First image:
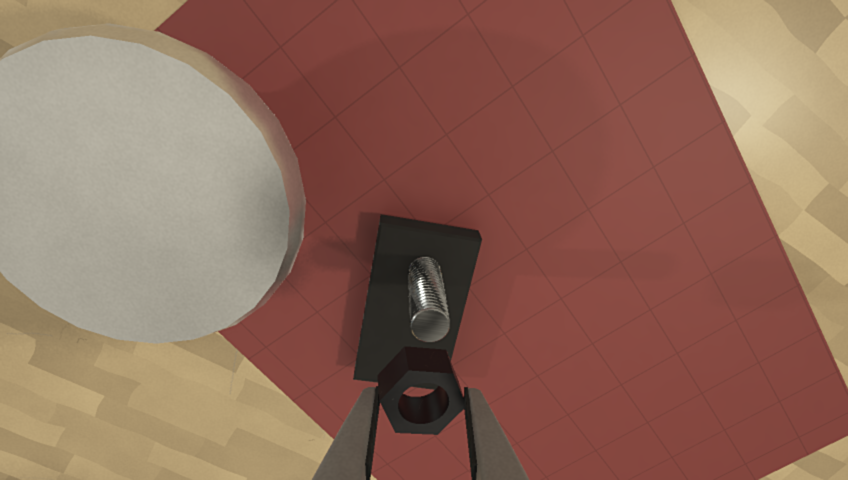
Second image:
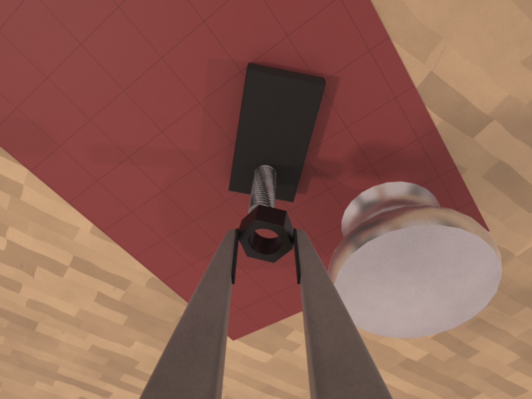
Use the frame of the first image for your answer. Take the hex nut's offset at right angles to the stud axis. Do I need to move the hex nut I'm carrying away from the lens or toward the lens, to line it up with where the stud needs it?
I need to move it toward the lens.
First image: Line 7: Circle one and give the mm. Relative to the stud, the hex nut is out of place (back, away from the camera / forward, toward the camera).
Back, away from the camera, 5.6 mm
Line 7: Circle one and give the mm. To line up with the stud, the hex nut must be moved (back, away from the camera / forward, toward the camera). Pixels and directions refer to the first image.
Forward, toward the camera, 5.6 mm
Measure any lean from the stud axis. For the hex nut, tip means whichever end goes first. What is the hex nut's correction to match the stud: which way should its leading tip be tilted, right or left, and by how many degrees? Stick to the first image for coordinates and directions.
Right, 5 degrees
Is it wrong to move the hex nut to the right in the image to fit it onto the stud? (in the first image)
No
